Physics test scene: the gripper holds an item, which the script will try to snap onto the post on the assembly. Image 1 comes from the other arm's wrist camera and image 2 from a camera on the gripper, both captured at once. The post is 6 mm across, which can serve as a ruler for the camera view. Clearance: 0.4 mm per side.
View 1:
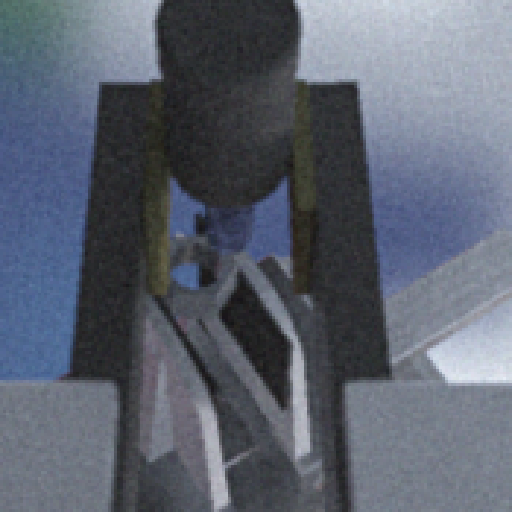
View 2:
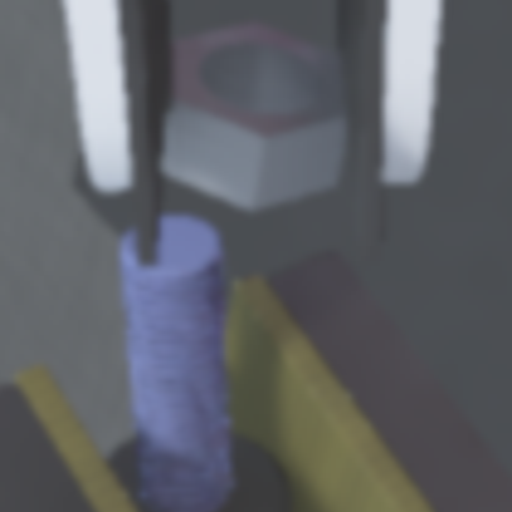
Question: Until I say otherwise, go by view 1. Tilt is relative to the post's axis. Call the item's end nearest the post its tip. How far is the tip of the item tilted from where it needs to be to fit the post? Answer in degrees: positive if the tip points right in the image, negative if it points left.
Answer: +6°

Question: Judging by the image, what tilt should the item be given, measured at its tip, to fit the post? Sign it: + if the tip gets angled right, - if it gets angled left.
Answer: -6°

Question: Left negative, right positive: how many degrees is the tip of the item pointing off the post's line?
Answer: 6°

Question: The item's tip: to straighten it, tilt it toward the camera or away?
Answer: Toward, by 8°.

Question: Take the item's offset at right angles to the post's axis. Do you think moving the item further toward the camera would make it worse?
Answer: Yes

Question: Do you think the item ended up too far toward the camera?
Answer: Yes

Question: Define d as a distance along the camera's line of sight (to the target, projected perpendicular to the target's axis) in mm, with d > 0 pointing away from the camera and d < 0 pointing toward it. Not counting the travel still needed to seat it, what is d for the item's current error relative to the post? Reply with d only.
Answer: -1.5

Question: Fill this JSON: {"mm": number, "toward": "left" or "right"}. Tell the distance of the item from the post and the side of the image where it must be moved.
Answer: {"mm": 4.4, "toward": "right"}

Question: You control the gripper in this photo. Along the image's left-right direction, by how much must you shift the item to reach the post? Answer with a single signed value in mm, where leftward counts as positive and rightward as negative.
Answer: -4.4 mm

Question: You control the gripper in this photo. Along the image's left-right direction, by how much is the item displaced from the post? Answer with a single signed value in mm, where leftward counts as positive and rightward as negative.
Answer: +4.4 mm
